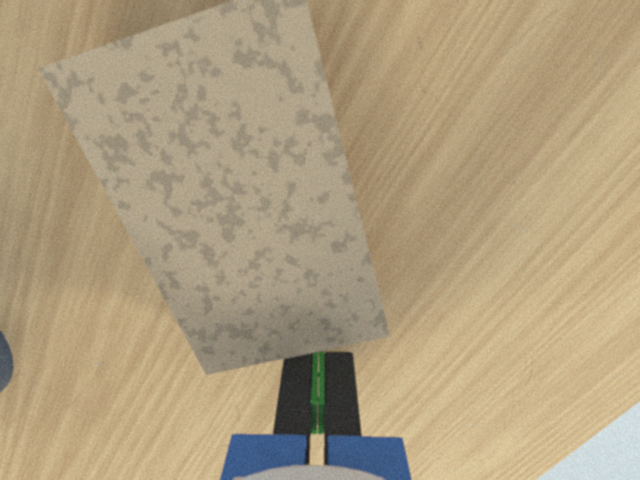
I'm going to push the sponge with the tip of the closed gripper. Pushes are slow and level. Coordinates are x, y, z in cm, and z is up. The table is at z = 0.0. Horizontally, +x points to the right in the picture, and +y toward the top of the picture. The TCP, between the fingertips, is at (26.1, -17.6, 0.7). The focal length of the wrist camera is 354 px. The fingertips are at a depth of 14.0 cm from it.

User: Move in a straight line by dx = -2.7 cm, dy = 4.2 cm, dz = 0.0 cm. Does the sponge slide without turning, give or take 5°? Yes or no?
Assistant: No

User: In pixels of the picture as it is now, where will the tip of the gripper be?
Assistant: (239, 272)

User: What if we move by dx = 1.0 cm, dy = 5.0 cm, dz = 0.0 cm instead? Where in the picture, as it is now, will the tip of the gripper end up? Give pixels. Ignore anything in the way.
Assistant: (348, 252)

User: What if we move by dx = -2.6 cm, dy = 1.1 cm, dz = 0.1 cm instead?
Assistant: (250, 343)

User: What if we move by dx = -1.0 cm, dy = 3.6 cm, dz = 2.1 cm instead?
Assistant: (285, 326)

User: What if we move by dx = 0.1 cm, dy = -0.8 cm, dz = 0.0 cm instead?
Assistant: (321, 379)
